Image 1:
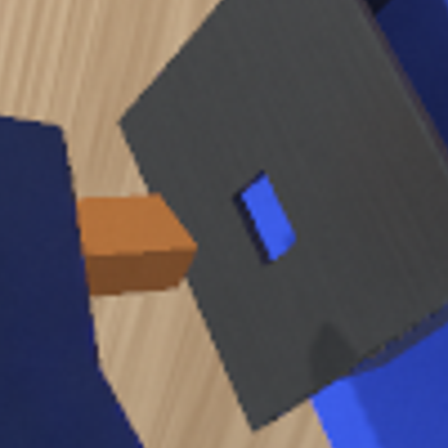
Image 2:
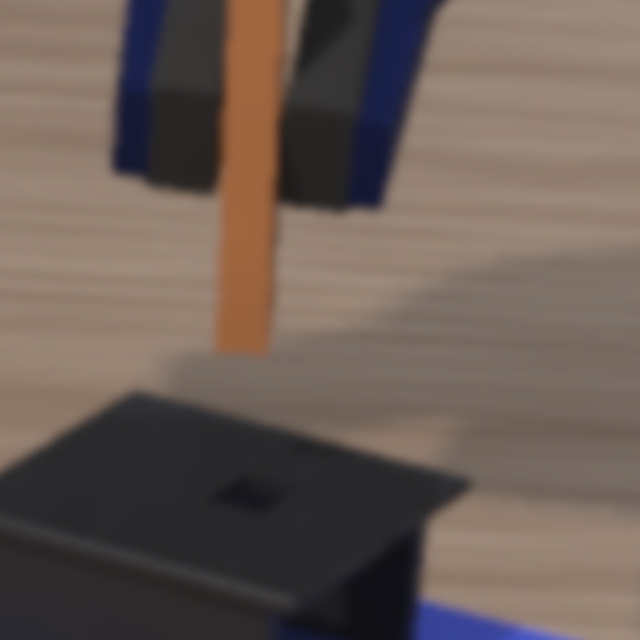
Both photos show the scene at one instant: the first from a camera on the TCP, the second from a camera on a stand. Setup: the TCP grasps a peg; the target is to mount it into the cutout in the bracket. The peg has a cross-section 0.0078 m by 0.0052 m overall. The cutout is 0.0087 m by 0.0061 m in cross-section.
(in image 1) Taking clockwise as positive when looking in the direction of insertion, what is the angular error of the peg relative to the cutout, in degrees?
-21.8°
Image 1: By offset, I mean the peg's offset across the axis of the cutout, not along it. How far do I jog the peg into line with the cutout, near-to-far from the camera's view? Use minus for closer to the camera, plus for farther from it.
+3.9 mm
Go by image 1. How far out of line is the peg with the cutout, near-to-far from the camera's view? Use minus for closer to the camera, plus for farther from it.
-3.9 mm
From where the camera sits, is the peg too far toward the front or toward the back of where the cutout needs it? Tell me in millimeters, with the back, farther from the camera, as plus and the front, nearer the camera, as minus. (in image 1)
-3.9 mm
